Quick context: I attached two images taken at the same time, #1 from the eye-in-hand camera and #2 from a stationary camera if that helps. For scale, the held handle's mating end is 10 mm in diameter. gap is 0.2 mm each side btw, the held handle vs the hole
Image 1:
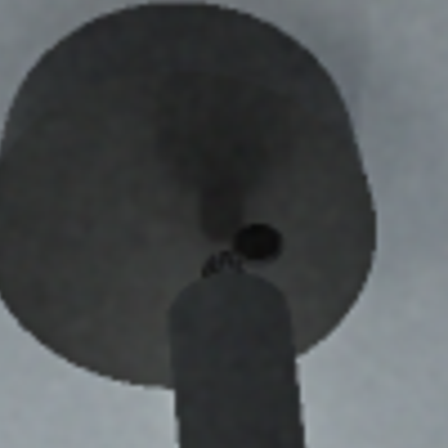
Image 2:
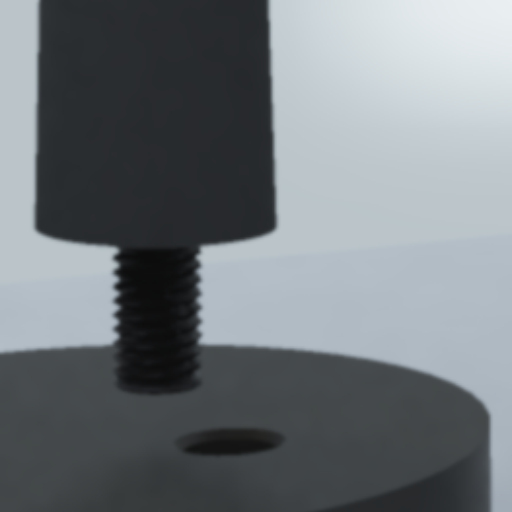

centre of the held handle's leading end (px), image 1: (223, 268)
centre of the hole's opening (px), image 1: (257, 245)
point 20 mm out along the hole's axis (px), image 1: (263, 301)
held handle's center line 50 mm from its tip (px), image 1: (240, 431)
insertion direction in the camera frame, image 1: [0.04, -0.73, 0.68]
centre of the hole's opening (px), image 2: (229, 441)
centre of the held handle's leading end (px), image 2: (158, 384)
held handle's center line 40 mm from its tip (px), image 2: (155, 25)
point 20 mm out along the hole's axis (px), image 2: (224, 264)
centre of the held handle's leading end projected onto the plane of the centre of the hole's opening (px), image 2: (160, 438)
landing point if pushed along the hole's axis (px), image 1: (222, 251)
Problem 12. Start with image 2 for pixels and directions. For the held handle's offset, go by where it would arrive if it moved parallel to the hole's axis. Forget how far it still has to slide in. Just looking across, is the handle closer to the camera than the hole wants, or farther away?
farther away
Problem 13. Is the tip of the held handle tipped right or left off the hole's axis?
left
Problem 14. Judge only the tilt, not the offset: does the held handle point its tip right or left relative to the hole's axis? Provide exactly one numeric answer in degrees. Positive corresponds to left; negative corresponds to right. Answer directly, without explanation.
2
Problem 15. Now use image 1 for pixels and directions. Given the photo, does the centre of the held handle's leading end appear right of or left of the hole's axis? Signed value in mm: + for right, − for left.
-8
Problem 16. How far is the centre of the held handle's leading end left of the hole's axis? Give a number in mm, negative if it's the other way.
8
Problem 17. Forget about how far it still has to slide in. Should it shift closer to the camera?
Yes
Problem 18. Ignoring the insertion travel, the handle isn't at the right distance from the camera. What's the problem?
It's too far from the camera.
